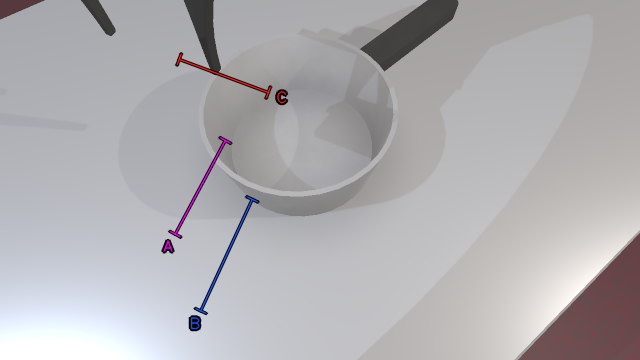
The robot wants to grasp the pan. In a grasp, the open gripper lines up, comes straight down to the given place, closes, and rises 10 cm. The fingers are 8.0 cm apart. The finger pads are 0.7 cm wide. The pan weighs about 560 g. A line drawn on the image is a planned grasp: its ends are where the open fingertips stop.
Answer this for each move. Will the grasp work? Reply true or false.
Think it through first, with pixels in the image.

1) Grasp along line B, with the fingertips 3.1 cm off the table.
Open fingertips: (200, 310) and (252, 199)
Way in: a finger hits the pan at (248, 181).
Answer: false
